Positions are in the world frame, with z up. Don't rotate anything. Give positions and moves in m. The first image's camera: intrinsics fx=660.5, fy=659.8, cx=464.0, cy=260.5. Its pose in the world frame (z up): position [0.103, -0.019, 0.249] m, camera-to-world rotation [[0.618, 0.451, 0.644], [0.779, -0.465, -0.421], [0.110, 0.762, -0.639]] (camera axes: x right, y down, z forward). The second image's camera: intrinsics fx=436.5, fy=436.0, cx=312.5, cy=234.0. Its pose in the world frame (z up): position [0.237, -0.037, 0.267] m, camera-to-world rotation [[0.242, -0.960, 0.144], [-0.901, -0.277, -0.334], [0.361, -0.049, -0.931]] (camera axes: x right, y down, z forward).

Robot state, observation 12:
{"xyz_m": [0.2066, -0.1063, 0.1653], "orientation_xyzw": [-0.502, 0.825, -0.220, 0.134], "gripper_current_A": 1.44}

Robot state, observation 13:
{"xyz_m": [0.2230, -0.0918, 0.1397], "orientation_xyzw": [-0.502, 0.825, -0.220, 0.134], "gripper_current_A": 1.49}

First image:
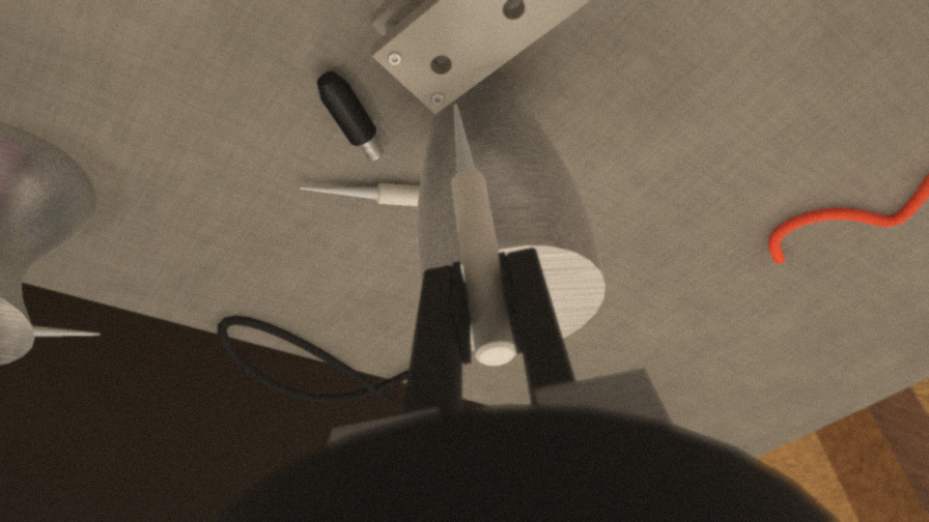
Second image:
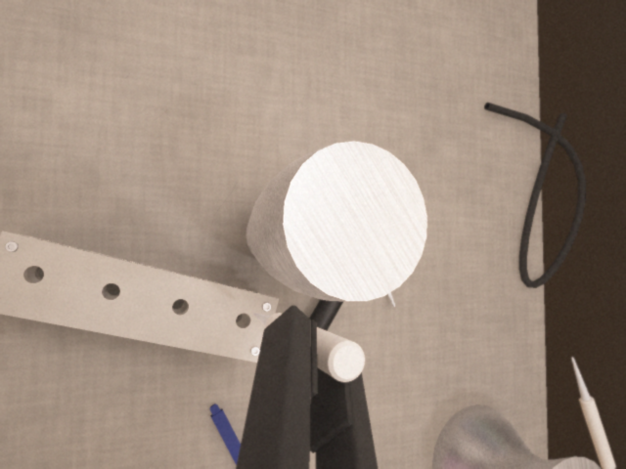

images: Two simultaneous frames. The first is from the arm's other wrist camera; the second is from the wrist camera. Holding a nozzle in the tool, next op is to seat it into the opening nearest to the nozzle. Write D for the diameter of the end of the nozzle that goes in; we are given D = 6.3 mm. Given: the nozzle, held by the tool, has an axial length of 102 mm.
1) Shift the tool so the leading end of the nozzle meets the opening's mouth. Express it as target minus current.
[-0.0056, 0.0003, -0.0176]

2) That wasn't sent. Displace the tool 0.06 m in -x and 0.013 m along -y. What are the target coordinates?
[0.1630, -0.1048, 0.1397]

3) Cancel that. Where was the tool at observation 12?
[0.2066, -0.1063, 0.1653]

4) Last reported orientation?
[-0.502, 0.825, -0.220, 0.134]
